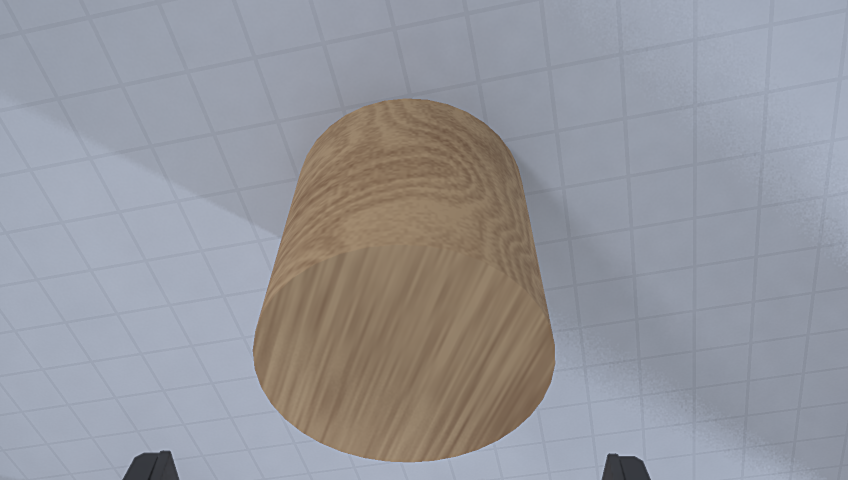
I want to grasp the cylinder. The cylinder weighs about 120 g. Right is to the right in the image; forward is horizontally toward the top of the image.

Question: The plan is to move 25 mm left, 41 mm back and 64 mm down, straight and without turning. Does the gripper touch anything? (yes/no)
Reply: yes

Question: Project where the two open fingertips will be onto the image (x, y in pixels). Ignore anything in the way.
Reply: (181, 365) and (440, 367)

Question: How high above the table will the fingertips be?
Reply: 33 mm
